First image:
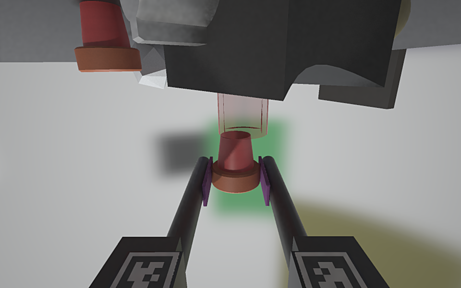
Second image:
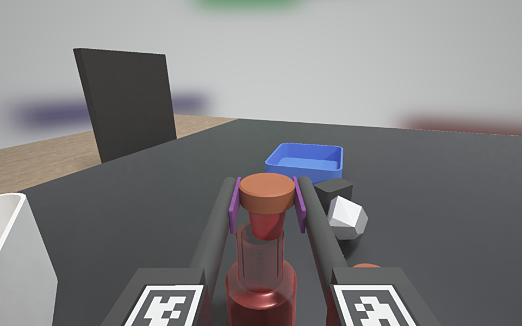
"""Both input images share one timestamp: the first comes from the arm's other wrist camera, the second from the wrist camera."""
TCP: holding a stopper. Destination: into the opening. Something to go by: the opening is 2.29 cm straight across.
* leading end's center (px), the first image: (235, 134)
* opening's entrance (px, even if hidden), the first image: (242, 132)
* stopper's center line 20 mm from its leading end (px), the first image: (235, 164)
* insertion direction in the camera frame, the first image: [-0.02, -0.95, -0.32]
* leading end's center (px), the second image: (267, 231)
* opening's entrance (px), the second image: (259, 232)
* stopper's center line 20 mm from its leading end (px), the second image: (267, 201)
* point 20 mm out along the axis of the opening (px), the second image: (259, 203)
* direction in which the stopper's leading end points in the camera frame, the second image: [0.01, 0.94, 0.33]
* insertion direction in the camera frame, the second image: [0.02, 0.94, 0.34]
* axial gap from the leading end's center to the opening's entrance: 1.3 mm
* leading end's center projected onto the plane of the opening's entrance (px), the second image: (267, 232)
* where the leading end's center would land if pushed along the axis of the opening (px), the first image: (235, 132)
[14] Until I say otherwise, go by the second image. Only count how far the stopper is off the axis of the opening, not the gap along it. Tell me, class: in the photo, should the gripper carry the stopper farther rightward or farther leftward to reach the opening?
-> It should carry it farther leftward.
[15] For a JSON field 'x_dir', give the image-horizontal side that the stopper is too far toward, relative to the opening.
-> right
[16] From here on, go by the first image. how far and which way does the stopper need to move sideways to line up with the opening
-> 4.5 mm right
